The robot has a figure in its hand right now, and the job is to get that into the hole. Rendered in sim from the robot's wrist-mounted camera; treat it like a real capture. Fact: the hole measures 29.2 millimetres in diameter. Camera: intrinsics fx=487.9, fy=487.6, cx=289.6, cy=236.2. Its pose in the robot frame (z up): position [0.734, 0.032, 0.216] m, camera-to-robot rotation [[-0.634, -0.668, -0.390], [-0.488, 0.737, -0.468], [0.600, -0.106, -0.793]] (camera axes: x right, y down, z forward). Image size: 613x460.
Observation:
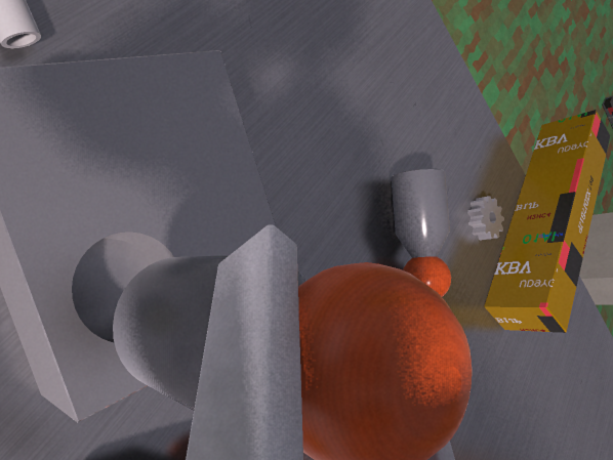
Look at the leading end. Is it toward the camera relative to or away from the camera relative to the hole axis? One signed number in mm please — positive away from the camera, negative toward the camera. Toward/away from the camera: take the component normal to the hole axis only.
0
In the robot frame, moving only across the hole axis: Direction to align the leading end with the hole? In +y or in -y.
-y
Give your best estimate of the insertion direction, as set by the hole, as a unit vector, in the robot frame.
[0.00, 0.00, -1.00]
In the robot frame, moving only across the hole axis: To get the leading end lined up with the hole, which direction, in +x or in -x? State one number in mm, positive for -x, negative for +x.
-5
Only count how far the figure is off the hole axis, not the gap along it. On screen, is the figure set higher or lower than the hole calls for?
lower
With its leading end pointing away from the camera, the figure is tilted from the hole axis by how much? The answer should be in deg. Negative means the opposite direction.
0
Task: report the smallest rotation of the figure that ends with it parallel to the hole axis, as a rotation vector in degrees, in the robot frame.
[3, 2, 0]
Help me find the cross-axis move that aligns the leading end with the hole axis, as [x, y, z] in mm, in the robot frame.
[4.7, -6.5, 0.0]
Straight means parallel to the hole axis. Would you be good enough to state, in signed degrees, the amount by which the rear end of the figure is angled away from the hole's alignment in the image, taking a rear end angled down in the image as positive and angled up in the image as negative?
+3°
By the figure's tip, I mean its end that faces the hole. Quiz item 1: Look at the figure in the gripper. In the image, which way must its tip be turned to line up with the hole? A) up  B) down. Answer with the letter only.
B
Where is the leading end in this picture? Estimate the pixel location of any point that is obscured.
(178, 322)
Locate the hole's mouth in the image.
(131, 287)
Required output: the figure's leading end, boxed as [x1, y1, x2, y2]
[114, 259, 233, 386]
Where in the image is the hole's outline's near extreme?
(71, 286)
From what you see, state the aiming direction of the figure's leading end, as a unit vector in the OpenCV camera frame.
[-0.60, 0.05, 0.80]
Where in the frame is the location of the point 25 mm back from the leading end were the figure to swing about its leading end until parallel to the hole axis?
(240, 326)
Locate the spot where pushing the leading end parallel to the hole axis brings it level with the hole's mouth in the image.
(128, 318)
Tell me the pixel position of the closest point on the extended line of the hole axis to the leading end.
(180, 283)
